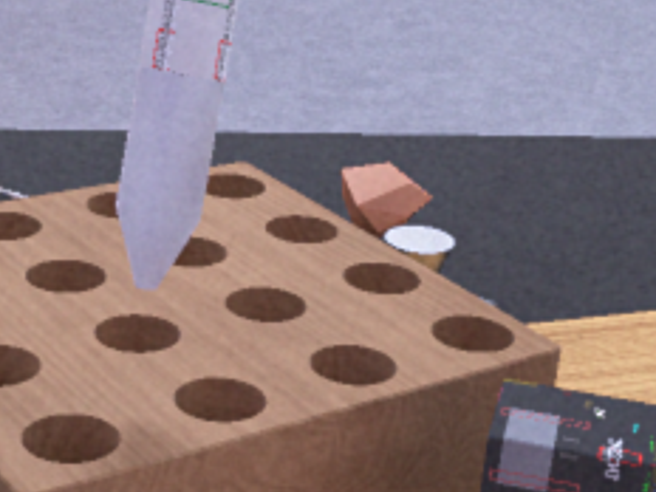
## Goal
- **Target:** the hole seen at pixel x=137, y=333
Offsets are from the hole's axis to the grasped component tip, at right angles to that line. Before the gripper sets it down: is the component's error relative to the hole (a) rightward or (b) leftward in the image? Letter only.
a

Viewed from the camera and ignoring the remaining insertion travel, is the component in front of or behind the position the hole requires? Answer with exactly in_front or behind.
in_front

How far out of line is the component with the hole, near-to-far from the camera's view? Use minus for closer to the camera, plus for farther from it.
-30.9 mm

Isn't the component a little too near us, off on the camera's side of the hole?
Yes

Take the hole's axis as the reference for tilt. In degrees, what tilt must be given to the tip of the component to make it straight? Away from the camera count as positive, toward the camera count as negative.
+17°

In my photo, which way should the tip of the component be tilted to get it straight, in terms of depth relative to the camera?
Away from the camera

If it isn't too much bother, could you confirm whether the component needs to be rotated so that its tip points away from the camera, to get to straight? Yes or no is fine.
Yes

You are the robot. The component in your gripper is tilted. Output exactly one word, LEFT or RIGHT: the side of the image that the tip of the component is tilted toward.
LEFT
